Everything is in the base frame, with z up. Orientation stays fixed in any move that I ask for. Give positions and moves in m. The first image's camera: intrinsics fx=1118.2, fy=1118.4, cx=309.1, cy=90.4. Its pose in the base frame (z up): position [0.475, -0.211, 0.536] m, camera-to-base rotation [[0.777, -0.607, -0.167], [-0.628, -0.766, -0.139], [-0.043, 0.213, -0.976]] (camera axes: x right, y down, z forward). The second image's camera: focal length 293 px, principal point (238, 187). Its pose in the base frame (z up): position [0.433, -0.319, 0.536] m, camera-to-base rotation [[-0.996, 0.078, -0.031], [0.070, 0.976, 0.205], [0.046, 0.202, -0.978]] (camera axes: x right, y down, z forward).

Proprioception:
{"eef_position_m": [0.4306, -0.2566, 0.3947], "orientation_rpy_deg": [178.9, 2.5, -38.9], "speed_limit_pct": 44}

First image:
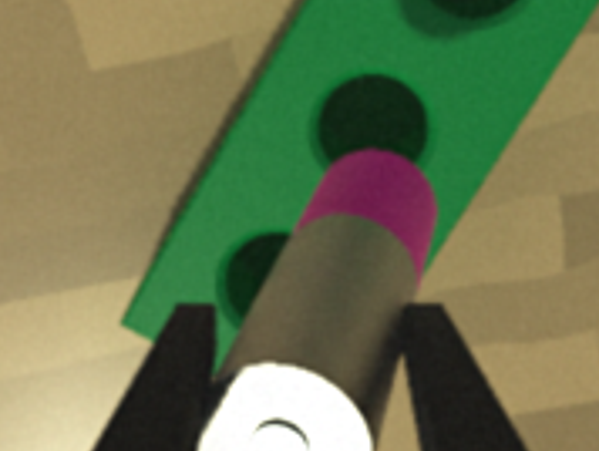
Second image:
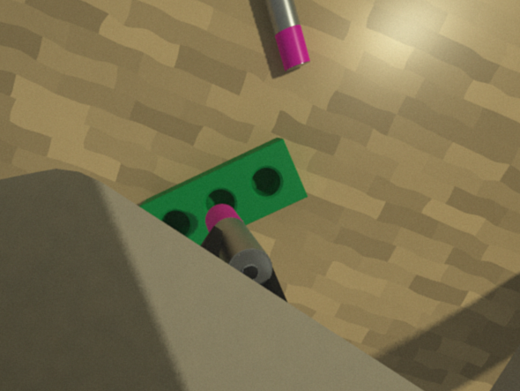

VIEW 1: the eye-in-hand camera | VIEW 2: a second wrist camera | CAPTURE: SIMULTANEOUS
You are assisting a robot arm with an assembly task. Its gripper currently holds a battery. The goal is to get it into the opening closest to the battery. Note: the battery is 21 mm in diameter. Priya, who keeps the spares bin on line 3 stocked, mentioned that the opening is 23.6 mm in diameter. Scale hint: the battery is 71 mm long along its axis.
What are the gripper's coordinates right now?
[0.4306, -0.2566, 0.3947]
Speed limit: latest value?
44%
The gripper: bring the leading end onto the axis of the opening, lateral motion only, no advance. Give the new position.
[0.4318, -0.2550, 0.3947]
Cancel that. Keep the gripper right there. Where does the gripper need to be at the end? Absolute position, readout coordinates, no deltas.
[0.4306, -0.2566, 0.3947]
